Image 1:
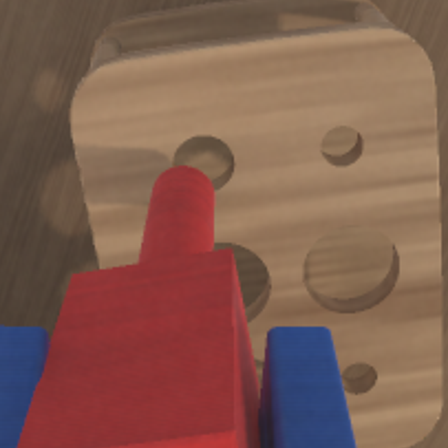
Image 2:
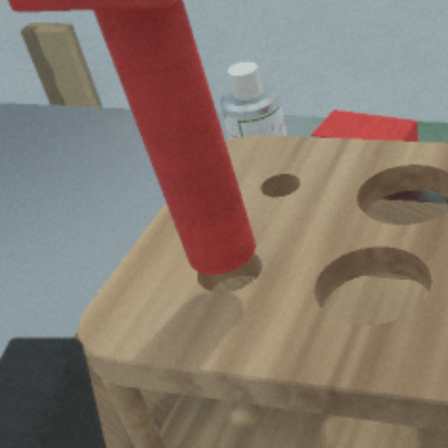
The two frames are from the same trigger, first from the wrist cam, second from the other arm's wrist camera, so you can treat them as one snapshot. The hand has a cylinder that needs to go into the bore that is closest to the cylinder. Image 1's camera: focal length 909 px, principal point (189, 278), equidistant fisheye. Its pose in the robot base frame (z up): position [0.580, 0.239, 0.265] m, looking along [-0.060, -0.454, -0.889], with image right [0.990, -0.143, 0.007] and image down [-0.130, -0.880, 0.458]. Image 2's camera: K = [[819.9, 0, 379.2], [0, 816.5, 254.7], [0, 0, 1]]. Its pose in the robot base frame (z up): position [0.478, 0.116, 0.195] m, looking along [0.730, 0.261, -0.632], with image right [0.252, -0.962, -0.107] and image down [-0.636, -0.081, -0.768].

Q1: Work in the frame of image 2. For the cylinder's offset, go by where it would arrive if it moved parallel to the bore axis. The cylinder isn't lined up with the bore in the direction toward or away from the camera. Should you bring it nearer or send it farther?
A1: Farther
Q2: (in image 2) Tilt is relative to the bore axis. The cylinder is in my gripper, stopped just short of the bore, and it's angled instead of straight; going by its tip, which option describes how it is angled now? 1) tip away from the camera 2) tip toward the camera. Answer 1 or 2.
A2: 1
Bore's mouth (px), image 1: (203, 164)
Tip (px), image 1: (183, 195)
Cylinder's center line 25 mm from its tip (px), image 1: (176, 255)
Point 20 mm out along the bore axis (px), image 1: (206, 205)
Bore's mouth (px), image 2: (229, 270)
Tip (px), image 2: (222, 251)
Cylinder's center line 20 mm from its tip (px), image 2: (188, 152)
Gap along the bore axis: 8.2 mm
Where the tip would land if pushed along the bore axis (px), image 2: (232, 287)
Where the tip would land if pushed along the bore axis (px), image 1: (183, 179)
